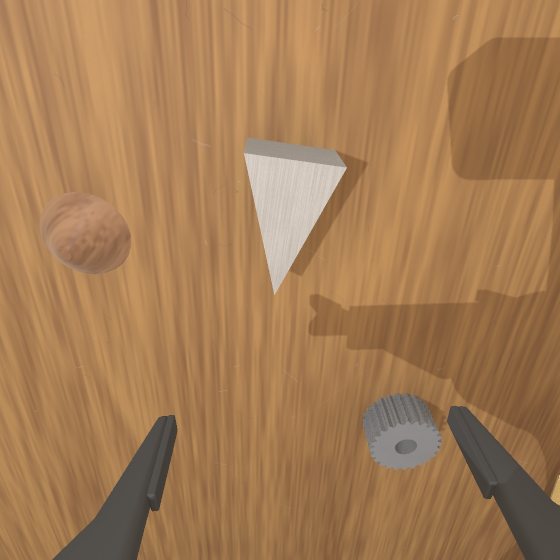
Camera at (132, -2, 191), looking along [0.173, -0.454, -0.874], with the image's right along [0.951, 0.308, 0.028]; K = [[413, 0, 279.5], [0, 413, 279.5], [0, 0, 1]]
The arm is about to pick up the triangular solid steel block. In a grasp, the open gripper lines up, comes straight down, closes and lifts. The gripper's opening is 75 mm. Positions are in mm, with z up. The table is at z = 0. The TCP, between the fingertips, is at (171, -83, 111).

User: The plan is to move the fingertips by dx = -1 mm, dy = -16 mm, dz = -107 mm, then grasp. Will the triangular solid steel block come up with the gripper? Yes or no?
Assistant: No

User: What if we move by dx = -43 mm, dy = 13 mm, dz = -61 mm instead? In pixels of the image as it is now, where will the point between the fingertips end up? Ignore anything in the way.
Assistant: (201, 244)

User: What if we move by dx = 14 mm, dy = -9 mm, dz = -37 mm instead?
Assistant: (331, 363)

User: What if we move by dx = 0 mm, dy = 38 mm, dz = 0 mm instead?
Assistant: (369, 305)
